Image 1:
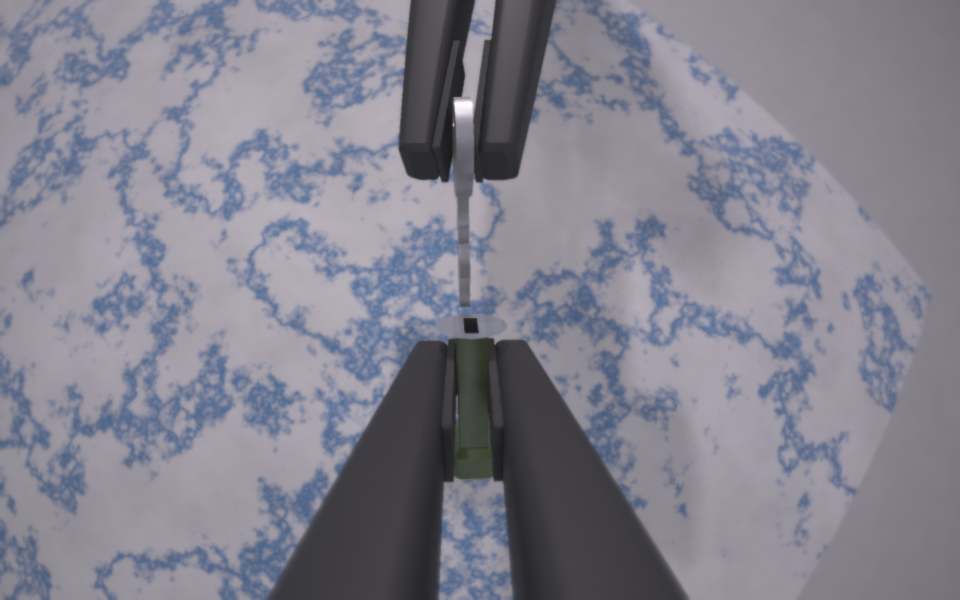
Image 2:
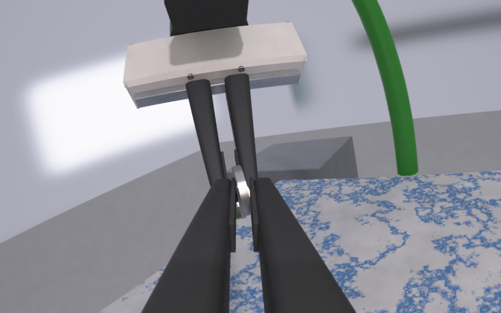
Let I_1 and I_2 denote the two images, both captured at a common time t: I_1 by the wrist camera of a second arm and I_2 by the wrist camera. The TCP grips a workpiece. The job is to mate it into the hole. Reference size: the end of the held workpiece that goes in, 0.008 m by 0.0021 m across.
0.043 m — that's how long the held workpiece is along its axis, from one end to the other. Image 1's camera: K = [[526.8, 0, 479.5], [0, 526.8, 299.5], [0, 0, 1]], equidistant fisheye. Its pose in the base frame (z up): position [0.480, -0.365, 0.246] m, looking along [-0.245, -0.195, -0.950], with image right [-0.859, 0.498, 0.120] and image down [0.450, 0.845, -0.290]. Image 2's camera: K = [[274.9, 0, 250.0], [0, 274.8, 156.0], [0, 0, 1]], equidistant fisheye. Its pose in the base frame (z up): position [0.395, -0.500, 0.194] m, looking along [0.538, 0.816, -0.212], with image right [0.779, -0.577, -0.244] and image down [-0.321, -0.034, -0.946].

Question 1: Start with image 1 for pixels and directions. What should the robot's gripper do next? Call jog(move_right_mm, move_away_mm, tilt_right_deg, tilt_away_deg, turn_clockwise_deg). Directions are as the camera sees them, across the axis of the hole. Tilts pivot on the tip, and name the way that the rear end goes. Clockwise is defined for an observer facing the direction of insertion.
jog(1.2, -10.1, 0, 3, 2)
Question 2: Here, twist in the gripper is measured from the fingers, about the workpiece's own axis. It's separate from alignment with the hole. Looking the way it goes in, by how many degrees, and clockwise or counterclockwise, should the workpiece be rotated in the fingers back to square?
It should be rotated 13° clockwise back to square.
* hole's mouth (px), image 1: [471, 325]
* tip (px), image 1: [464, 304]
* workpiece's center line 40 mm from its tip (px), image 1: [461, 112]
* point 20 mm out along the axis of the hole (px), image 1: [469, 223]
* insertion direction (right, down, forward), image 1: [0.01, 0.95, 0.30]
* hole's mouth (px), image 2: [236, 194]
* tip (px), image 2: [242, 212]
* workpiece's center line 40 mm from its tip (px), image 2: [241, 184]
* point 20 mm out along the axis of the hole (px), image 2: [235, 182]
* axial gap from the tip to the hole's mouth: 1 mm
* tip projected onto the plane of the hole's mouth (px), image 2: [242, 212]
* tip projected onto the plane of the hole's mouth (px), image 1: [464, 309]
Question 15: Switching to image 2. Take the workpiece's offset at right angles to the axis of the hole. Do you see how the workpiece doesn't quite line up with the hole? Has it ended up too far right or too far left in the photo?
It's ended up too far right.
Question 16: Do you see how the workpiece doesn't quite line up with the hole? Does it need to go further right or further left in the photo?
It needs to go further left.
